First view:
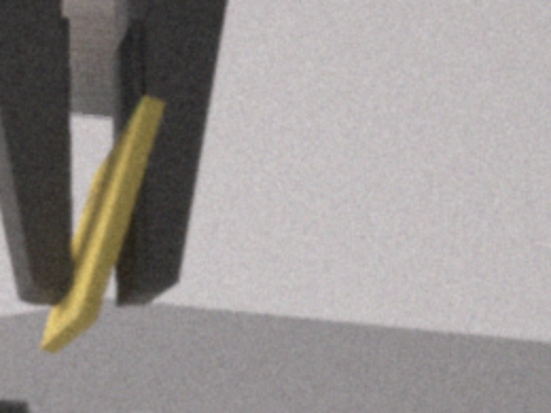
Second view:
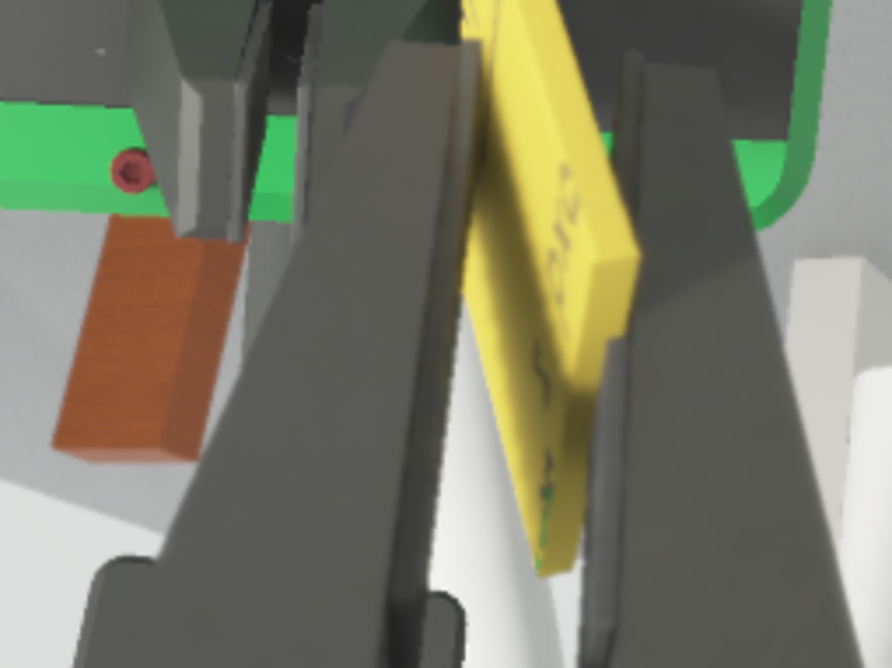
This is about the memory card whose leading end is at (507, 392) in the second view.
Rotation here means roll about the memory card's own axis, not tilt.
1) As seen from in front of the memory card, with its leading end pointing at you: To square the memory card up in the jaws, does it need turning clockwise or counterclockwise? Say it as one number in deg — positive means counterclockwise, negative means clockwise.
17.8
